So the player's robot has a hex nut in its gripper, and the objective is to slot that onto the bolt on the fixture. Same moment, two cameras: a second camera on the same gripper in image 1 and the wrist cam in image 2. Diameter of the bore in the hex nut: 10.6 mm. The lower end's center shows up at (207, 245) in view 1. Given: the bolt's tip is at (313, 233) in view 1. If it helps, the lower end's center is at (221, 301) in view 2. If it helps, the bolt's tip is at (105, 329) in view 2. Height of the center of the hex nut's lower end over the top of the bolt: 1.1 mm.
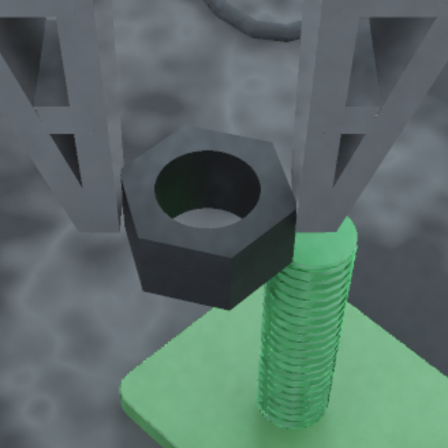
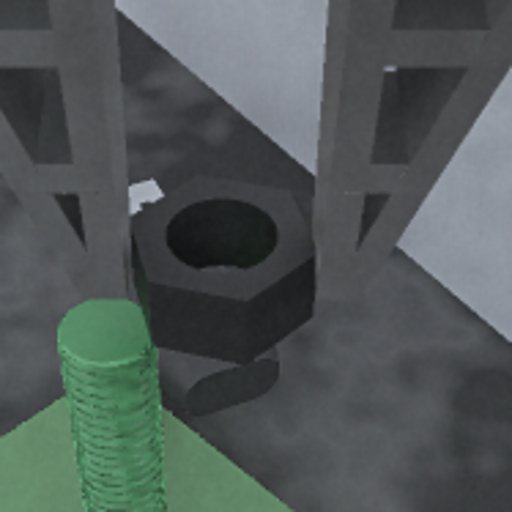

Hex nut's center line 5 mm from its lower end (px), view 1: (207, 212)
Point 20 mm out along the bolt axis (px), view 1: (331, 86)
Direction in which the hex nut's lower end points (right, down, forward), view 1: [0.00, 0.54, 0.84]
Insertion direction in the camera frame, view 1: [0.00, 0.54, 0.84]
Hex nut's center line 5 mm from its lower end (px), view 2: (221, 263)
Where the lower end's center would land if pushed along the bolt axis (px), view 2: (221, 310)
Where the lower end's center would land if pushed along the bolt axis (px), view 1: (207, 252)

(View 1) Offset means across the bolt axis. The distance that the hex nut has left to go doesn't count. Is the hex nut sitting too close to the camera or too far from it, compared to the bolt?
Too close

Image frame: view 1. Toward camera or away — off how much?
3.5 mm toward the camera.

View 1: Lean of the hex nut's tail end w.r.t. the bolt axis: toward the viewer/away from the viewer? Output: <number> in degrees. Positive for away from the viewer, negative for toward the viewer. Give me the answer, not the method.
0

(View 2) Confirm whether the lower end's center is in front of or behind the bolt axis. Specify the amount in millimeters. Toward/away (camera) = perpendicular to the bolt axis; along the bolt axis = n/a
1.9 mm behind

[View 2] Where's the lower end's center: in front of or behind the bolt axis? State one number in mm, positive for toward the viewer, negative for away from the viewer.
-1.9
